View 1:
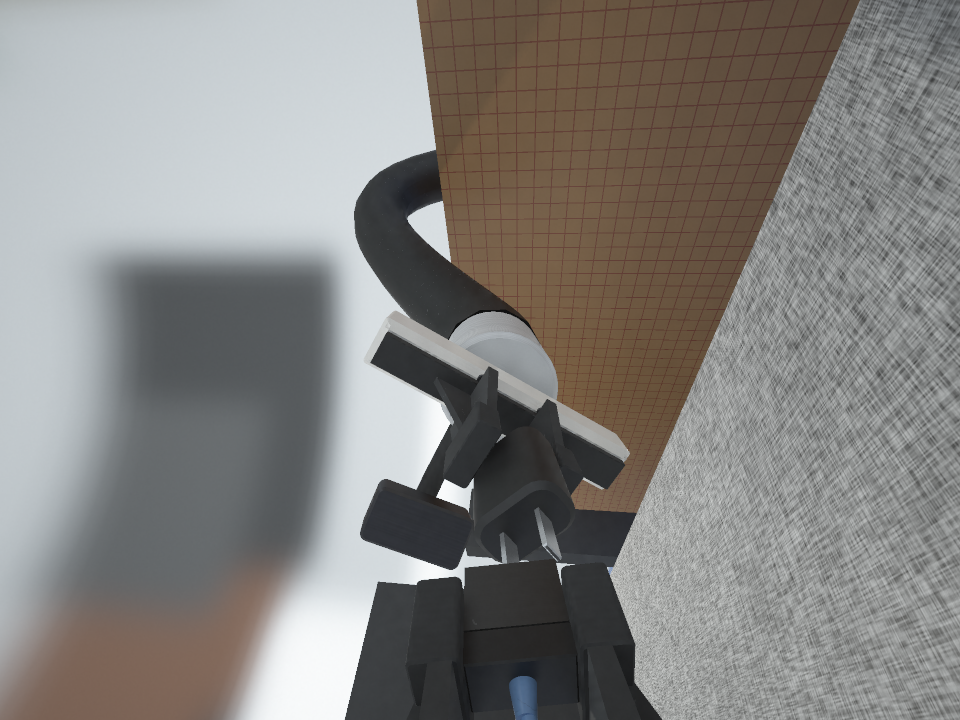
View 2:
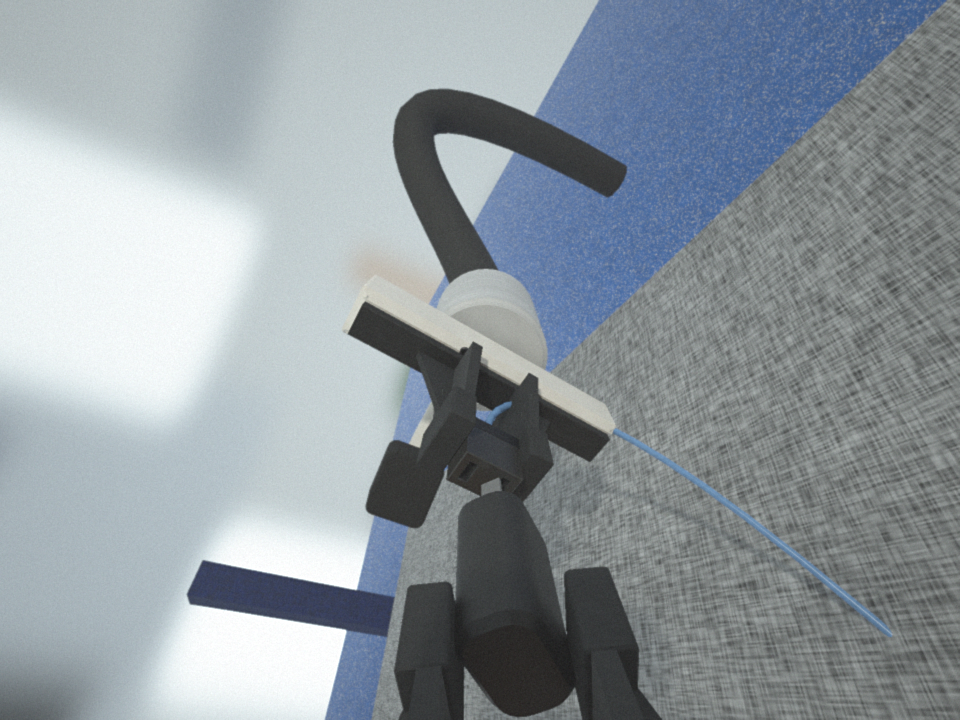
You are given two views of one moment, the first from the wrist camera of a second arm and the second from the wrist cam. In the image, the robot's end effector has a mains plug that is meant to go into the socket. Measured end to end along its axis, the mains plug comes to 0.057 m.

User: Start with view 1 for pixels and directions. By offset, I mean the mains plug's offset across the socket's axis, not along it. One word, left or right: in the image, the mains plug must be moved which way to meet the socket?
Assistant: left
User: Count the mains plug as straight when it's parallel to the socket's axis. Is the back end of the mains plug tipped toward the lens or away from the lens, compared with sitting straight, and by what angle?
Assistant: Away from the lens, 5°
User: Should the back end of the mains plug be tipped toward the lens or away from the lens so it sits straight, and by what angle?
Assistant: Toward the lens, 5°
